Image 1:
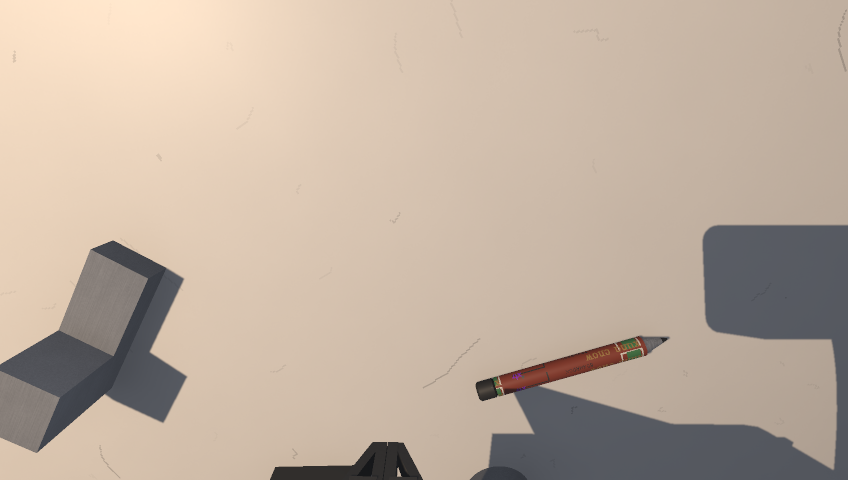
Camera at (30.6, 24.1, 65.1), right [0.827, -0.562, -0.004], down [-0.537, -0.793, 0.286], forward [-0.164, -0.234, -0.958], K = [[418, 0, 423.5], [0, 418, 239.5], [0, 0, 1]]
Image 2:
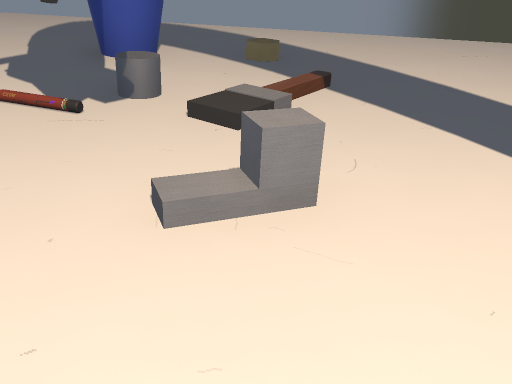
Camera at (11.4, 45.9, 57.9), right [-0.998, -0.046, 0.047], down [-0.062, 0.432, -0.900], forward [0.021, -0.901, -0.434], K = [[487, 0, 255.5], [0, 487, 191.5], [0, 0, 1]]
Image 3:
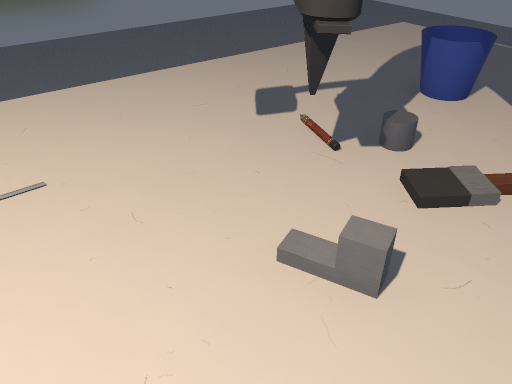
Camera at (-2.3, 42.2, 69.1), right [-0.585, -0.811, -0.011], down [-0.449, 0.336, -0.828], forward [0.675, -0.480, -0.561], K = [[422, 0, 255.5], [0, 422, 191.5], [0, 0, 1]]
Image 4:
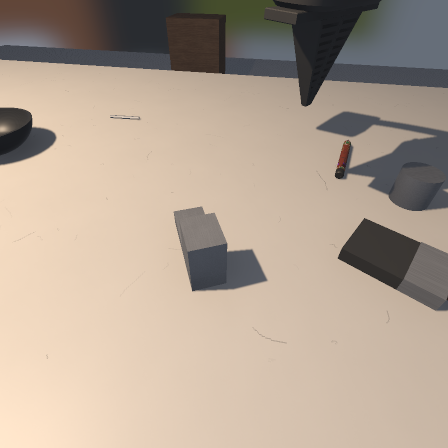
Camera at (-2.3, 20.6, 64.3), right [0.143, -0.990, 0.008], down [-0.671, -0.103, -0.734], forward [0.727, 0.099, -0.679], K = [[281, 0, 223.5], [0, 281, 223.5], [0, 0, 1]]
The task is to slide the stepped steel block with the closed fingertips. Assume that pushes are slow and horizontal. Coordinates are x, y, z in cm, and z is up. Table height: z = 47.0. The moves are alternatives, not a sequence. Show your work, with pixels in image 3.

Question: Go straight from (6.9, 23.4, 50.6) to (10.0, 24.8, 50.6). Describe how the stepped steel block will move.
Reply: Center of mass: (347, 255)
Path: (421, 270) to (366, 252)
Looking along the push, its line passes 1.2 cm left of the center of mass.
Pushing on the left turns it clockwise.
Answer: It slides, and turns clockwise by about 10° (seen from above).

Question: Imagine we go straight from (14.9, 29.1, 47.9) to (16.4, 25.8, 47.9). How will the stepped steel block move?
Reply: Center of mass: (347, 255)
Path: (267, 268) to (289, 238)
Looking along the push, its line passes 4.7 cm left of the center of mass.
Pushing on the left turns it clockwise.
Answer: It slides, and turns clockwise by about 25° (seen from above).

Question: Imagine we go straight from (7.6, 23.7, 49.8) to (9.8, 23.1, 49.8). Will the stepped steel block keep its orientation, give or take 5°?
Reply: Center of mass: (347, 255)
Path: (406, 276) to (385, 253)
Looking along the push, its line passes 1.8 cm right of the center of mass.
Pushing on the right turns it counterclockwise.
Answer: No

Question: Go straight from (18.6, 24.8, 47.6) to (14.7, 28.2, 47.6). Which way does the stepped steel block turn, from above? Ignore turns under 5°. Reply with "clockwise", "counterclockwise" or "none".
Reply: Center of mass: (347, 255)
Path: (281, 222) to (278, 267)
Looking along the push, its line passes 4.8 cm right of the center of mass.
Pushing on the right turns it counterclockwise.
Answer: counterclockwise

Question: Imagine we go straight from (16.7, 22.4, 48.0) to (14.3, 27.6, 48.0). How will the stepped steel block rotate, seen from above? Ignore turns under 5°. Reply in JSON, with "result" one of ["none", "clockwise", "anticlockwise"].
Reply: Center of mass: (347, 255)
Path: (320, 219) to (289, 263)
Looking along the push, its line passes 3.5 cm right of the center of mass.
Pushing on the right turns it counterclockwise.
Answer: {"result": "anticlockwise"}
